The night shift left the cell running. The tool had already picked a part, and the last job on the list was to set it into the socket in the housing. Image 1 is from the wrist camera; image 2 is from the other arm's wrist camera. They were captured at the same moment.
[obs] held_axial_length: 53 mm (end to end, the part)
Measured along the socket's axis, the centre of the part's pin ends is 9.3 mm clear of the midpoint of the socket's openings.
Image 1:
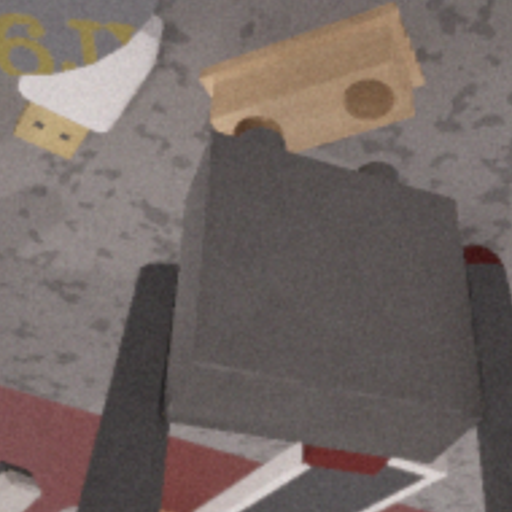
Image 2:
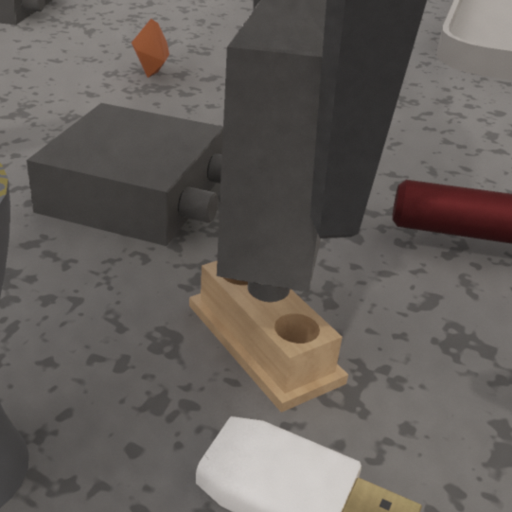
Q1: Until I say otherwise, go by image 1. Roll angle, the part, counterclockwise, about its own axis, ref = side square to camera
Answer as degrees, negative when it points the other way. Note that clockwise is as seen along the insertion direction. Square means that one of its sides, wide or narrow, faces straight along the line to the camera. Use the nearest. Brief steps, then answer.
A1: Across its tip, its midline runs from (239, 136) to (396, 181)
Square to the camera, that would run from (236, 161) to (404, 159)
So it's rolled about 22° clockwise
Final answer: -22

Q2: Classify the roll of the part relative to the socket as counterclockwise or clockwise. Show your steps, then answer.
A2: Across its tip, its midline runs from (239, 136) to (396, 181)
Matched to the socket, that would run from (245, 183) to (400, 135)
So it's rolled about 44° clockwise
Final answer: Clockwise

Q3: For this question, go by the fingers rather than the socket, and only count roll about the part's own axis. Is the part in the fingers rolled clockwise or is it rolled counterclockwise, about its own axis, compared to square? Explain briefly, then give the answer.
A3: Across its tip, its midline runs from (239, 136) to (396, 181)
Square in the fingers, that would run from (235, 160) to (404, 159)
So it's rolled about 22° clockwise
Final answer: Clockwise

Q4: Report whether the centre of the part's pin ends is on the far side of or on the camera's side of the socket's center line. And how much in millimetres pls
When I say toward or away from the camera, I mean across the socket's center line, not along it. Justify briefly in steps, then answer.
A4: Image 1: tip at (320, 160), socket at (312, 118)
Image 2: tip at (277, 261), socket at (267, 299)
Let g be the gap along the axis, d the offset away from image 1's camera, and s the offset to the right in image 1
s ≈ 1.5 mm
In image 1 it looks 7.4 mm out along the axis: 0.66 g + 0.75 d - 0.01 s = 7.4
In image 2 it looks 1.2 mm across the axis (right is positive): 0.97 d - 0.25 s = 1.2
Solving: g = 9.4 mm, d = 1.6 mm
Final answer: Far side, 1.6 mm
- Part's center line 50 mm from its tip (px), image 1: (325, 400)
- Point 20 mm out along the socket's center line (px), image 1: (311, 196)
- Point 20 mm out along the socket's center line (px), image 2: (275, 224)
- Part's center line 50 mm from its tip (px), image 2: (302, 29)
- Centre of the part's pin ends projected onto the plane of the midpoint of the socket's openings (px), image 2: (273, 294)
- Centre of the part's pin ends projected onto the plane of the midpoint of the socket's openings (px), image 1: (320, 124)

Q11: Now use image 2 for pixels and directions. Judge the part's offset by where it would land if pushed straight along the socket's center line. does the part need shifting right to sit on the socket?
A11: no

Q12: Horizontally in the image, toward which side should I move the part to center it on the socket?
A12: The left.

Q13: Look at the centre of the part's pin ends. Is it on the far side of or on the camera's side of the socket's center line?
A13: Far side

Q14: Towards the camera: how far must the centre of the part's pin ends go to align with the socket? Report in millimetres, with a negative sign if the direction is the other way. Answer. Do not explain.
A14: +1.9

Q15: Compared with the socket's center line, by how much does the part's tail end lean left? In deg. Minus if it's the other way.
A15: 0
